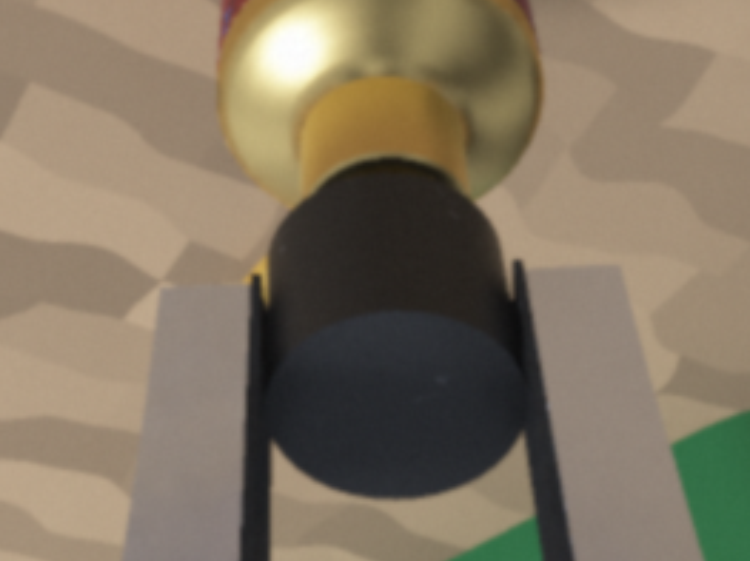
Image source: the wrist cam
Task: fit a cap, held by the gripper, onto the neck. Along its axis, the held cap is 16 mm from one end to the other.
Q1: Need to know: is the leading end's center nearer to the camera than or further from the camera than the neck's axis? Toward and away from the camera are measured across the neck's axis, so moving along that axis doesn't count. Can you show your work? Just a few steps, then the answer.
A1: Leading end at [383, 264], neck at [387, 221]
Gap along the axis ≈ 7.2 mm
Pushed straight on, it lands at [380, 207]
Its miss has a component of 14.1 px nearer to the camera
Scale that way ≈ 9.22 px/mm
Offset = 14.1 / 9.22 = 1.5 mm
=> nearer

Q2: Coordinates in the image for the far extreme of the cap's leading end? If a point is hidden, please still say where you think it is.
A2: [389, 351]

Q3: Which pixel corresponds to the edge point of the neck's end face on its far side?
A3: [391, 284]

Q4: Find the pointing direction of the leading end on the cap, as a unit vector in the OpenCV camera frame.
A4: [0.05, -0.56, 0.83]

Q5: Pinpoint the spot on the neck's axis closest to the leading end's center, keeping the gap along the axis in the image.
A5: [391, 278]

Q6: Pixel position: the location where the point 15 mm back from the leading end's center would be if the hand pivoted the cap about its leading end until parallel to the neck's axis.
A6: [392, 403]
